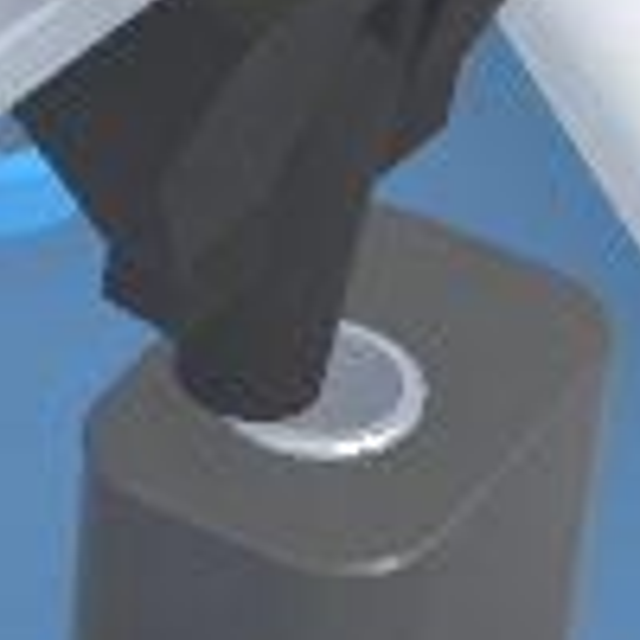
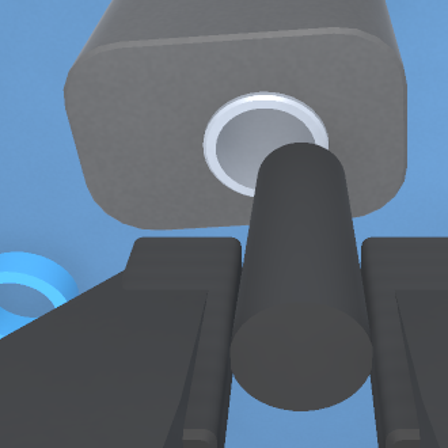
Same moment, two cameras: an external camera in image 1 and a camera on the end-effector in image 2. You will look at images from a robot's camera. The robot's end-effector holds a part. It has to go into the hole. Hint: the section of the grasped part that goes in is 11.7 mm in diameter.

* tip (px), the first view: (248, 371)
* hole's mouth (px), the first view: (319, 380)
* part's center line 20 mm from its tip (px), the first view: (292, 154)
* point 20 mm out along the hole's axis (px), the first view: (342, 153)
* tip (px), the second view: (301, 181)
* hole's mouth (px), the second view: (265, 150)
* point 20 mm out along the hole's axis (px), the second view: (257, 271)
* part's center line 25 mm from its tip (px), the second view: (301, 334)
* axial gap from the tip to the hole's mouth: 1.7 mm
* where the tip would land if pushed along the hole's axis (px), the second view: (301, 172)
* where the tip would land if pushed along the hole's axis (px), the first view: (246, 390)
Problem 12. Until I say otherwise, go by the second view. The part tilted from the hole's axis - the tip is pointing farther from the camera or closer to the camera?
farther
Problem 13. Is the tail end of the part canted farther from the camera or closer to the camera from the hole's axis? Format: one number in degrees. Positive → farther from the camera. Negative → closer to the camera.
-5
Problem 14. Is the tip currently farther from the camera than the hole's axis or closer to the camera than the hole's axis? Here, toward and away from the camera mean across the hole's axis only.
farther
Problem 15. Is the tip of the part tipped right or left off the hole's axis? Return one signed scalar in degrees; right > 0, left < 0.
0
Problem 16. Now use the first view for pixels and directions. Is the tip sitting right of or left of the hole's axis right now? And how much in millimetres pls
left, 5.1 mm
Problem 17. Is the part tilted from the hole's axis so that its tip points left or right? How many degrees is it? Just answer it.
left, 5°
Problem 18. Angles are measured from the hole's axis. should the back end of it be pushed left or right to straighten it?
left
